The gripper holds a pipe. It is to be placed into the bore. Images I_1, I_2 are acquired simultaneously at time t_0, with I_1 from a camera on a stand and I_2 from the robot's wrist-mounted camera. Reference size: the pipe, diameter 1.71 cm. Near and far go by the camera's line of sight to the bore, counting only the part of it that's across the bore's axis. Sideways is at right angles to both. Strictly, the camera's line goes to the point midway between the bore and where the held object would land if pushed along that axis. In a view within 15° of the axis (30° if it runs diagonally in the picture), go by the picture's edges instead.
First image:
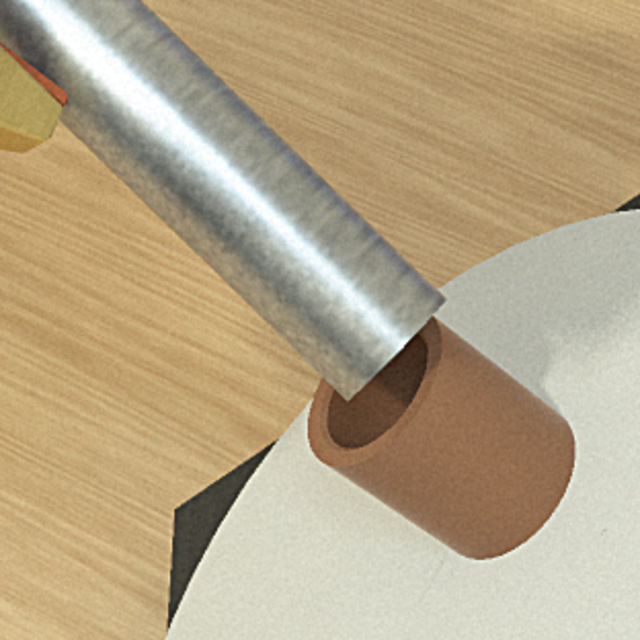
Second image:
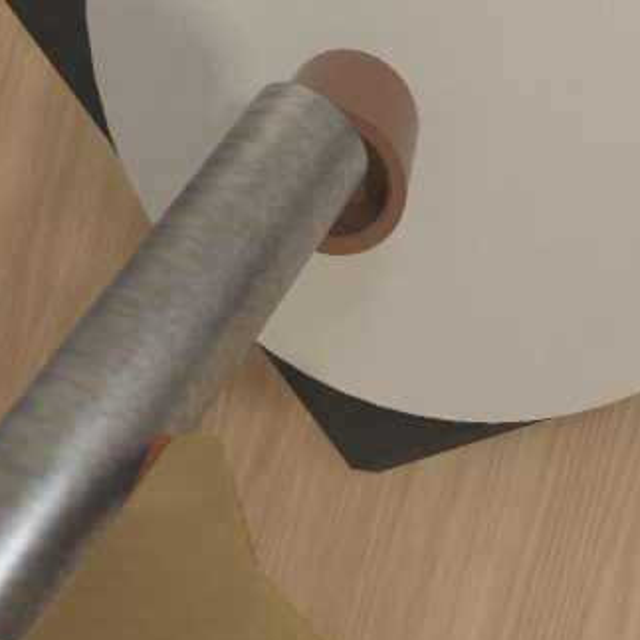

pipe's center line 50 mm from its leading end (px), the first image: x=98, y=58
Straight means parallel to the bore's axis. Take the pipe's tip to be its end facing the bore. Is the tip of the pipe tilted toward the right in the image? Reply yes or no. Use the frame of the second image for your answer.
yes
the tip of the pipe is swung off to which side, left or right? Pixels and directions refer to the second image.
right
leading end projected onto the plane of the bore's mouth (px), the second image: x=317, y=125
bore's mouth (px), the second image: x=329, y=185
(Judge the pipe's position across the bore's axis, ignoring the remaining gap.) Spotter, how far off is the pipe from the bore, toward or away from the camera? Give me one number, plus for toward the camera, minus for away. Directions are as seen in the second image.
+7.4 mm
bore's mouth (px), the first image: x=372, y=385
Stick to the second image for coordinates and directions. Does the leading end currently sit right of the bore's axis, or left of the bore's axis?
left
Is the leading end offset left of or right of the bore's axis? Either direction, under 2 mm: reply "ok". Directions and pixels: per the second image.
left
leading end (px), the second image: x=312, y=137
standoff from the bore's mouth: 4.7 mm
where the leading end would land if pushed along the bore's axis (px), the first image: x=422, y=369
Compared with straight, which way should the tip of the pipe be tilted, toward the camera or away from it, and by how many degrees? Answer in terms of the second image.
Away from the camera, 30°
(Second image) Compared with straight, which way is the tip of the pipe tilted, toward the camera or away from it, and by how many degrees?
Toward the camera, 30°
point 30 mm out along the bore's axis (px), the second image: x=292, y=288
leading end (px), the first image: x=396, y=350
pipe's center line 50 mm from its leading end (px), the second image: x=98, y=432
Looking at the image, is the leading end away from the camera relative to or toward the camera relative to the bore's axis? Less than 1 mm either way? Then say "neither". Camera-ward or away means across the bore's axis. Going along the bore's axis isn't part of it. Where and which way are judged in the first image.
toward
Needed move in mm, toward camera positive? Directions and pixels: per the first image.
-6.9 mm
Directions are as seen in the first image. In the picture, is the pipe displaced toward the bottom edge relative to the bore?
No
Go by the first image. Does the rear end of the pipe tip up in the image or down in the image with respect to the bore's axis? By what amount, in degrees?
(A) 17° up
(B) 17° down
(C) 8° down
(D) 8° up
D
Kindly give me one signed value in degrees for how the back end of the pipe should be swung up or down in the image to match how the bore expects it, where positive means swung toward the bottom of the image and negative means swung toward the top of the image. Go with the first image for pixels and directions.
+8°
